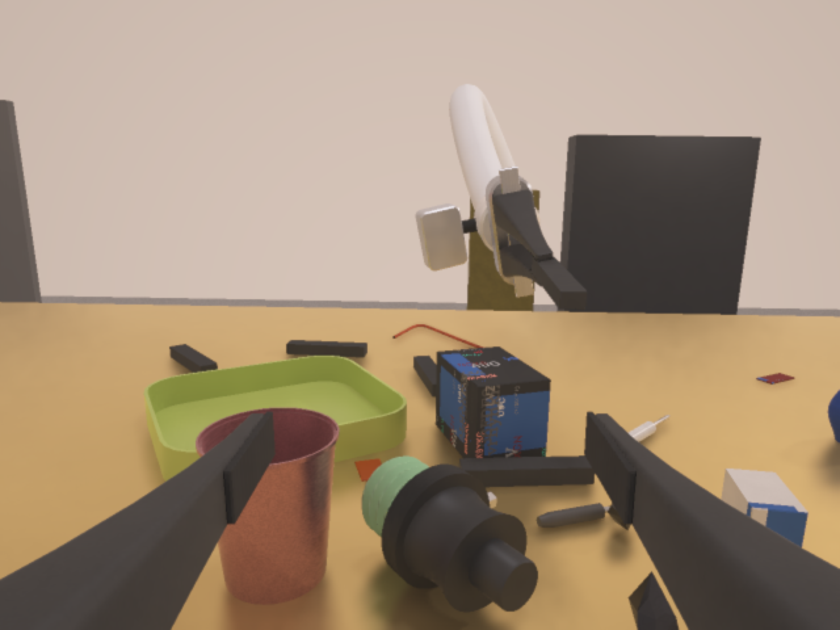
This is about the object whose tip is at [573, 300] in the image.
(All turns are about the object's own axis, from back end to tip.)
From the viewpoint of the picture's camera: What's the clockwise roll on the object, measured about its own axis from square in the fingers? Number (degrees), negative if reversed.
11

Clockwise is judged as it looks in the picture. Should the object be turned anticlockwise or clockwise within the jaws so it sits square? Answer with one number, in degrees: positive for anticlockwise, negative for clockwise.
11

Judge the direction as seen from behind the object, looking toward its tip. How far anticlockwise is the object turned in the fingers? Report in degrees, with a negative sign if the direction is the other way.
11
